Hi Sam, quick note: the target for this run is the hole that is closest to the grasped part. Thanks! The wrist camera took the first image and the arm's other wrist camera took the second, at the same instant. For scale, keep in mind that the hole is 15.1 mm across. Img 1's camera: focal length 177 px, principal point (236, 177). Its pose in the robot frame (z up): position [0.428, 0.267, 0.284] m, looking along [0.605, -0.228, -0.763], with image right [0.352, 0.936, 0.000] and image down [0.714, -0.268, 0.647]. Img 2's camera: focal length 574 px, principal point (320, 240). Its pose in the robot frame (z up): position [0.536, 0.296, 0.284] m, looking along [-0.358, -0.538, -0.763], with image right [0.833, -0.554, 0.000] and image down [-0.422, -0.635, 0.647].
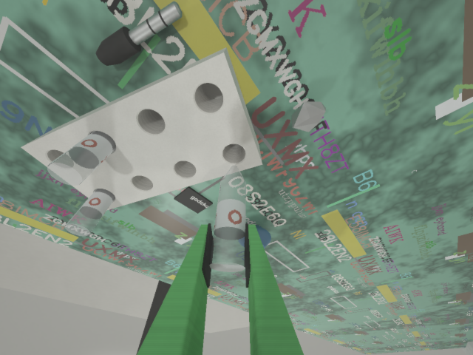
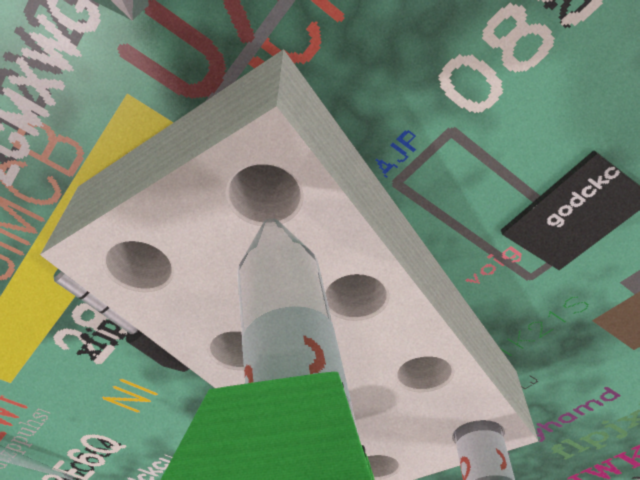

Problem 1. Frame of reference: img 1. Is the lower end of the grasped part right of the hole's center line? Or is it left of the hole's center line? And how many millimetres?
Right, 0.4 mm
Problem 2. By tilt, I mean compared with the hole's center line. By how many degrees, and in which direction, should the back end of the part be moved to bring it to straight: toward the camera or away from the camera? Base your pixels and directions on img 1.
9°, toward the camera
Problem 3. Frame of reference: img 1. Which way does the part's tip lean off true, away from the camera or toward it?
Toward
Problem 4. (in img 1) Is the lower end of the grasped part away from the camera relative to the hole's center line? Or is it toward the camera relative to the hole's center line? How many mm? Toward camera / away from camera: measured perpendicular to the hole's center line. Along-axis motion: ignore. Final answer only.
Away, 2.3 mm
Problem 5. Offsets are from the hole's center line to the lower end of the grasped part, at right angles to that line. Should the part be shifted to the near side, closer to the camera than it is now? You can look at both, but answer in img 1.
Yes
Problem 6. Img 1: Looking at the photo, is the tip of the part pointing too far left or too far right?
It's pointing too far right.
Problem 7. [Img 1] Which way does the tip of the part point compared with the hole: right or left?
Right
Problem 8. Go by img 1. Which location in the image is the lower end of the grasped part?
(234, 167)
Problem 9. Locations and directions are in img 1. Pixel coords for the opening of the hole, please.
(234, 154)
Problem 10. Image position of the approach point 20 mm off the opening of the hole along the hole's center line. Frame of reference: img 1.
(233, 173)
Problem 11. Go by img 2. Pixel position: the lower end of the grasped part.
(271, 225)
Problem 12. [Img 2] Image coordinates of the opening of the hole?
(264, 196)
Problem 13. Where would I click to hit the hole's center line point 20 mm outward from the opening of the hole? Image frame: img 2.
(256, 260)
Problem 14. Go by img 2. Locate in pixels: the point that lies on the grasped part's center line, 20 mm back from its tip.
(282, 300)
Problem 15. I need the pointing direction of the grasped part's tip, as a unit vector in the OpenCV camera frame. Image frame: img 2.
[-0.16, -0.65, 0.75]
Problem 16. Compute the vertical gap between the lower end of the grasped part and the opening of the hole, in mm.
10.8 mm
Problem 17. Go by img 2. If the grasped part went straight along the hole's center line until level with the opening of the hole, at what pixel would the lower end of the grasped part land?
(274, 193)
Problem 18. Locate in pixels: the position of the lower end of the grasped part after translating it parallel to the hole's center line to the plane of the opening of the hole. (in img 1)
(234, 157)
